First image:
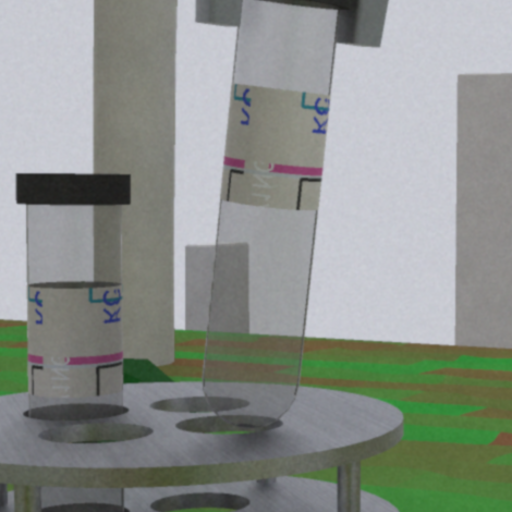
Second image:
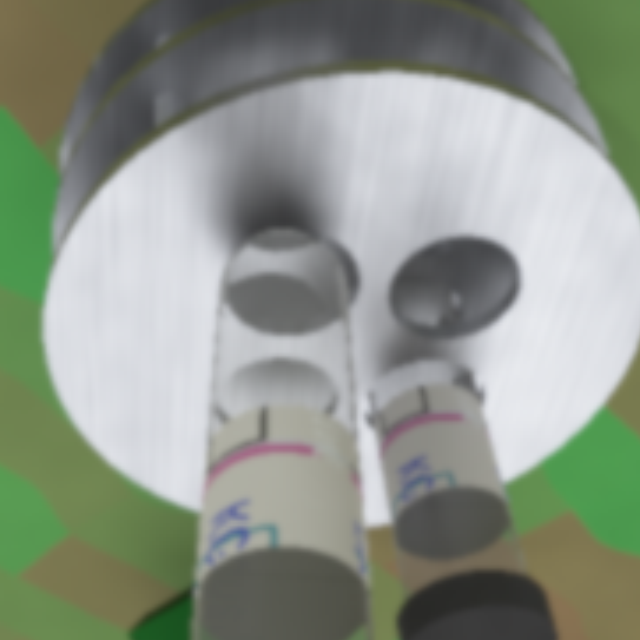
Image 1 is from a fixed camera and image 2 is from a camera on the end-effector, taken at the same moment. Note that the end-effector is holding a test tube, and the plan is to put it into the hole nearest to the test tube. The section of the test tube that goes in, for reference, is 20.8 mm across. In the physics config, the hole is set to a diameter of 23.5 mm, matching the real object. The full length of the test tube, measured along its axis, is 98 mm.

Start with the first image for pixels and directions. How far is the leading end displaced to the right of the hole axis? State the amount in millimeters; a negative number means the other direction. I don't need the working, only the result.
3.6
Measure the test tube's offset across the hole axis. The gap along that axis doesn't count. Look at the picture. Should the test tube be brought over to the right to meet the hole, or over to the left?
left
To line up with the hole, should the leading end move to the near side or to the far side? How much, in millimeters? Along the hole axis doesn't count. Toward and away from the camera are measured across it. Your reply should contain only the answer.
far side, 5.1 mm
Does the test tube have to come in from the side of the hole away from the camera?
No
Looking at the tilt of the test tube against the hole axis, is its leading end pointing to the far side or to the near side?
far side
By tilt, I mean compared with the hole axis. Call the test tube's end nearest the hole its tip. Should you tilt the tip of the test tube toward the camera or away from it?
toward
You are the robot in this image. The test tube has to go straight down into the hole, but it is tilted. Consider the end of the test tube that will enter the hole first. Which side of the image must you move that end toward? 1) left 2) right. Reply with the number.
2
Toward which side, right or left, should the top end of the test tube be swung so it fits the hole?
left
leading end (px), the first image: [246, 426]
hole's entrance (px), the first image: [229, 424]
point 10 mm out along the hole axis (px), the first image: [229, 379]
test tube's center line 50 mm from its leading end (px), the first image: [270, 197]
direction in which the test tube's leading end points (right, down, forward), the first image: [-0.12, 0.99, 0.11]
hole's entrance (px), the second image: [292, 285]
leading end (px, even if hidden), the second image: [282, 260]
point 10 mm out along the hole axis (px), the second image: [297, 325]
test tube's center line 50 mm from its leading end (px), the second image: [282, 469]
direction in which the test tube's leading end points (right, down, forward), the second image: [0.00, -0.67, 0.74]
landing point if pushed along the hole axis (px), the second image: [282, 258]
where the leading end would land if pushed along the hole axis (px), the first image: [246, 427]
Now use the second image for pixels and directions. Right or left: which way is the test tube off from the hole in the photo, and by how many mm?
Left, 1.0 mm
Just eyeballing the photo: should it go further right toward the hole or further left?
It should go further right.
